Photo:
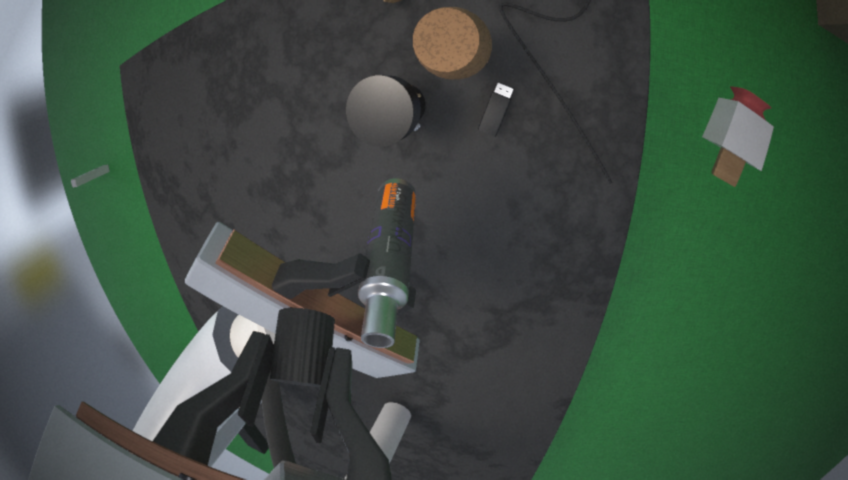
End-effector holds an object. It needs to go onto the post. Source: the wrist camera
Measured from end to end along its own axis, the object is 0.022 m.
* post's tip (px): (377, 341)
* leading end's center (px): (306, 316)
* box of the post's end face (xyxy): [360, 333, 394, 348]
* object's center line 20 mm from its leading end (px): (300, 377)
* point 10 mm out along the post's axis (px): (374, 365)
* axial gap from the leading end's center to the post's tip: 4.9 mm

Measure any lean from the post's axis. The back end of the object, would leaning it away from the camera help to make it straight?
No

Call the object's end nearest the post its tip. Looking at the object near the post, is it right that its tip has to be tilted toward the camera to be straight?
No

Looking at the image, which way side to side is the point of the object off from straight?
Left

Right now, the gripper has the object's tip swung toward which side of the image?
Left

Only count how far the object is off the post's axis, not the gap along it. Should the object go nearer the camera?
No

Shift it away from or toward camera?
Away

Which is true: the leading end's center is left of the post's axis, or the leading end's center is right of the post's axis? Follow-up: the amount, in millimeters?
left, 25.9 mm

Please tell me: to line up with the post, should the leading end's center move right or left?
right
